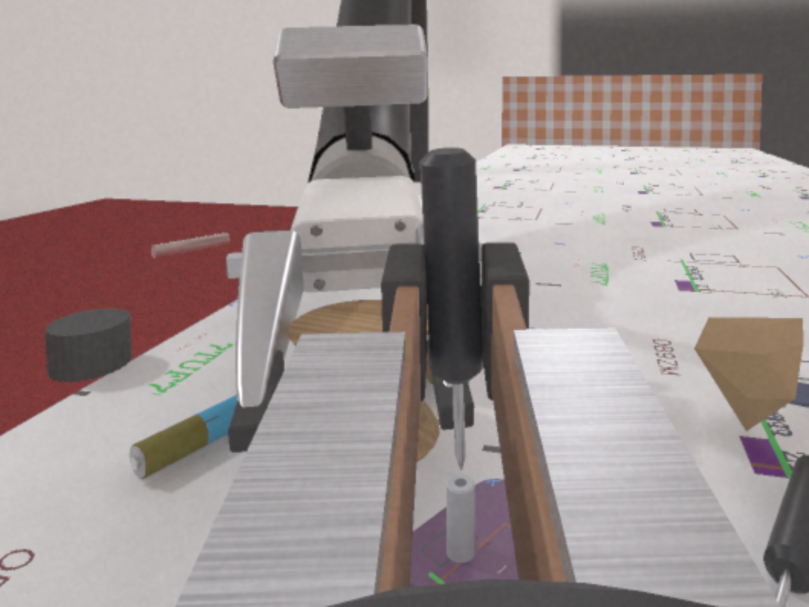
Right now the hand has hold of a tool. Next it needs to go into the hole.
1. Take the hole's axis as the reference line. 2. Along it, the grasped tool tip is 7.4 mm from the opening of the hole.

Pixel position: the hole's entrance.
(460, 482)

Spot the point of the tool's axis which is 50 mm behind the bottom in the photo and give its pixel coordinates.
(451, 244)

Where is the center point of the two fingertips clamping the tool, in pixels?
(453, 297)

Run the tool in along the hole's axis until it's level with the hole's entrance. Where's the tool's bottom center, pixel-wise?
(461, 503)

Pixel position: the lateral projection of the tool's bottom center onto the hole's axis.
(460, 450)

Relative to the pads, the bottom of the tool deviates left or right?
right

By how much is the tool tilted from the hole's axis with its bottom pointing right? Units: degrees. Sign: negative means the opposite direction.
2

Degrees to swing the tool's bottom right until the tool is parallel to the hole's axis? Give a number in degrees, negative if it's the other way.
-2

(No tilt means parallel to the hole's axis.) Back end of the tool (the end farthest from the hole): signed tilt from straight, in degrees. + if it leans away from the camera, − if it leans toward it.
-5°

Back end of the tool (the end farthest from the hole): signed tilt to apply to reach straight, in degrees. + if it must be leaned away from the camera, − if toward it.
5°

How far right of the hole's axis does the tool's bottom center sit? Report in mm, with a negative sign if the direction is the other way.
0

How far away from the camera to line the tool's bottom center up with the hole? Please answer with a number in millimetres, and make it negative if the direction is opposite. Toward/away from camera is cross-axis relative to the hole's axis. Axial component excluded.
7

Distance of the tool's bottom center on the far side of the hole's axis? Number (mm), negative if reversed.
-7
